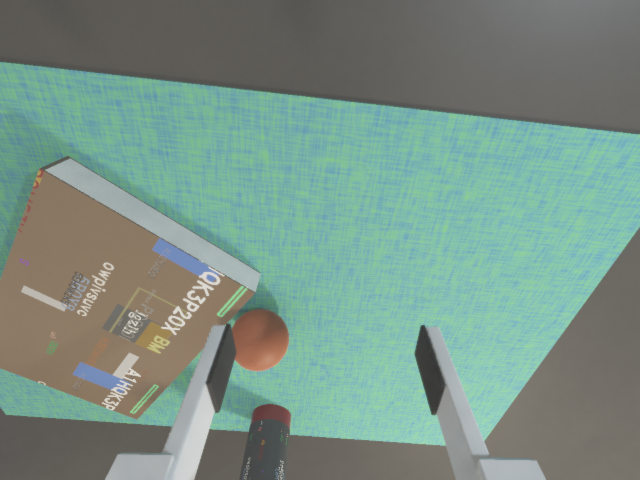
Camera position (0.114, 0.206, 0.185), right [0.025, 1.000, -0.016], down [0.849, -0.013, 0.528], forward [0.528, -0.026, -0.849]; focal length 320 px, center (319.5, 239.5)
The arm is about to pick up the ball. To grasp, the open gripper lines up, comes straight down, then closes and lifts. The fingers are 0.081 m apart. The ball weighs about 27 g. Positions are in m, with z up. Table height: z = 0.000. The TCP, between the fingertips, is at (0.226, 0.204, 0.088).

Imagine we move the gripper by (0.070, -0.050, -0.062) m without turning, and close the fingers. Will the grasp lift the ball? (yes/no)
yes

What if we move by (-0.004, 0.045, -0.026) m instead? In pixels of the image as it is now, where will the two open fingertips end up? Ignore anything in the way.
(334, 291) and (496, 292)

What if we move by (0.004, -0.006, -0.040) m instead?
(241, 286) and (387, 287)

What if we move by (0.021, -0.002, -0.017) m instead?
(244, 341) and (399, 342)

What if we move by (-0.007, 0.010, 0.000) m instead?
(254, 326) and (442, 327)
